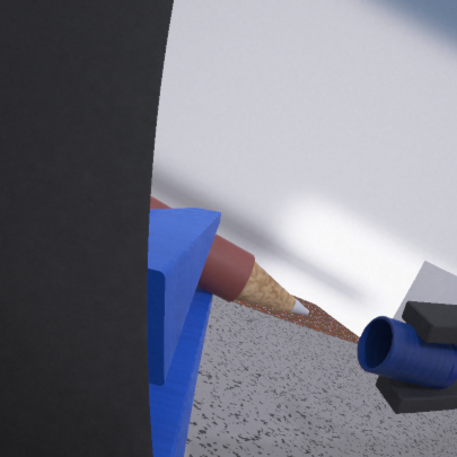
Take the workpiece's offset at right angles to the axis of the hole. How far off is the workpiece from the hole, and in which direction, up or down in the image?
2 mm up
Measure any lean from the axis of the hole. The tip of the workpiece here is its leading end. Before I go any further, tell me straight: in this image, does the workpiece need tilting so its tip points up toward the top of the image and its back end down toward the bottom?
Yes
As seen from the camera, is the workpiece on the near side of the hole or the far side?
far
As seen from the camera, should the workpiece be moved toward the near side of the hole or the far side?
near
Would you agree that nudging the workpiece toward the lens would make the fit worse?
No
